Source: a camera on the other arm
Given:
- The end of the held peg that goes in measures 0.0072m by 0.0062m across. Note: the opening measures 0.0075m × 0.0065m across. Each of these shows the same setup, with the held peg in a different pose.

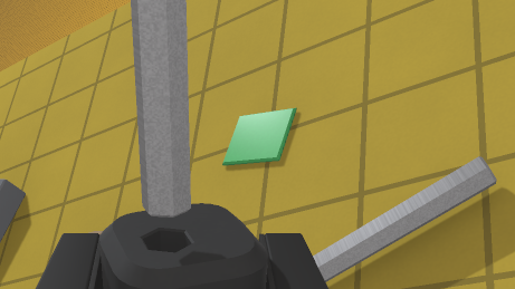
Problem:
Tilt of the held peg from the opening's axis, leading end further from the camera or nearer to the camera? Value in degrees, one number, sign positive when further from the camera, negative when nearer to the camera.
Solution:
-5
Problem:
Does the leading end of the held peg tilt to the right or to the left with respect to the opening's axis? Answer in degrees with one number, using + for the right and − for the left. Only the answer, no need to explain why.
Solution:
1
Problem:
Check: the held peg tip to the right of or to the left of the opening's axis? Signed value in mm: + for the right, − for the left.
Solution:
0
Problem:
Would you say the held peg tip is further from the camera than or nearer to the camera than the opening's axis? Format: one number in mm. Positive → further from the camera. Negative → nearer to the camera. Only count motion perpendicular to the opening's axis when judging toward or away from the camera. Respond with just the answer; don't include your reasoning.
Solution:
0

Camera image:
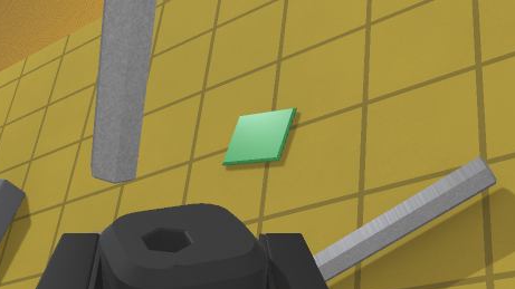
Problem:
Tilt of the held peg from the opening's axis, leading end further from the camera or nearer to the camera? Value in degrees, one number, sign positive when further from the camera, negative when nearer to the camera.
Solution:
1
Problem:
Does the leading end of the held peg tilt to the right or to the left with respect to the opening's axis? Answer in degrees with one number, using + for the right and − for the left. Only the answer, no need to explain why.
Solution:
-8
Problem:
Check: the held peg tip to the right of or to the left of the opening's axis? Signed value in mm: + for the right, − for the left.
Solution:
-8
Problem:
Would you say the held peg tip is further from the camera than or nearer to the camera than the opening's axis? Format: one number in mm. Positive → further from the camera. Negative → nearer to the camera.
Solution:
3

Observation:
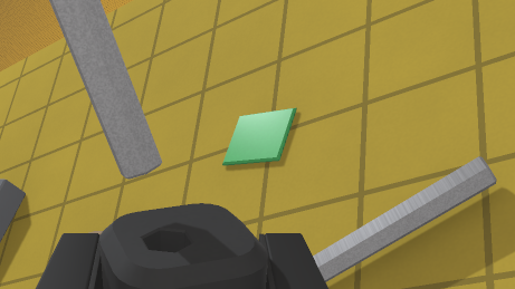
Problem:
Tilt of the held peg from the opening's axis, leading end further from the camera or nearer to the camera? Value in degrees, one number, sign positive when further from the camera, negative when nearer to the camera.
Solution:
-8
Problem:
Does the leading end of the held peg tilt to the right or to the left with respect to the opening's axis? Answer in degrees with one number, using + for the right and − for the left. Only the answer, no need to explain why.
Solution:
19
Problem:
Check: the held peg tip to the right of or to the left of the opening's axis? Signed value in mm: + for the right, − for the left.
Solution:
-3
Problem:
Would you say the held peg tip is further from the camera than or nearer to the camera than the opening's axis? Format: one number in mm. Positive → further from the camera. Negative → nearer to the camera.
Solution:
11

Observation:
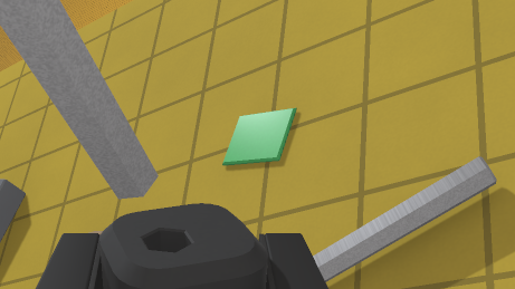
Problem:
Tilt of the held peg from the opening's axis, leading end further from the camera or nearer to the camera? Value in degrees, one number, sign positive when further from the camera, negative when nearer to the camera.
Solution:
30
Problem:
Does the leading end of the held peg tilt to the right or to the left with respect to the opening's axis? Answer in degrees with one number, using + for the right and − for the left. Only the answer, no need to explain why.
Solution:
18
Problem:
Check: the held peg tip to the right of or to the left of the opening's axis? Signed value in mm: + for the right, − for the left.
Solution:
-4
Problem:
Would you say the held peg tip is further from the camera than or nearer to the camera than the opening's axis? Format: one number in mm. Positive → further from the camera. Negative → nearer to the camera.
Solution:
-2

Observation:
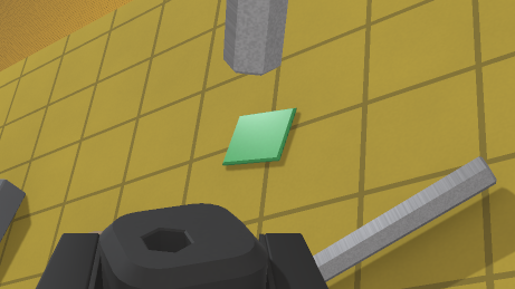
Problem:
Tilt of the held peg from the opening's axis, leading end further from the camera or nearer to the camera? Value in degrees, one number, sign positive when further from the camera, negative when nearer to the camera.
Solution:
9
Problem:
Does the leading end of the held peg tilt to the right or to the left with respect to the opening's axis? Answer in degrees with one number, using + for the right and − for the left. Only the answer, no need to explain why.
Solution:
-1
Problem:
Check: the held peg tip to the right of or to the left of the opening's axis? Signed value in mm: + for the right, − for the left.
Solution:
11
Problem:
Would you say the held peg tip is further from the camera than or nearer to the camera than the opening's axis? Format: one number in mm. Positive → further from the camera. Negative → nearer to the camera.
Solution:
-3

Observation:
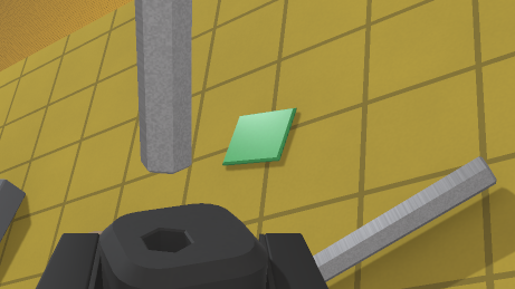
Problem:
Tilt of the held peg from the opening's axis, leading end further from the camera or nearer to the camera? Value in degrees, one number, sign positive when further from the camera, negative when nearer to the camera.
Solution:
0
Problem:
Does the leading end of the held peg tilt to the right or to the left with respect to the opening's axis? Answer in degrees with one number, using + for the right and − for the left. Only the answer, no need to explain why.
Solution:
0
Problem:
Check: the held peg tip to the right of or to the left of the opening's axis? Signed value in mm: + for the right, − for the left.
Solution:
0
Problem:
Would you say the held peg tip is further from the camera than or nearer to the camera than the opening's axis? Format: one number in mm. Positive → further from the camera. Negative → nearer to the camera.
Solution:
0
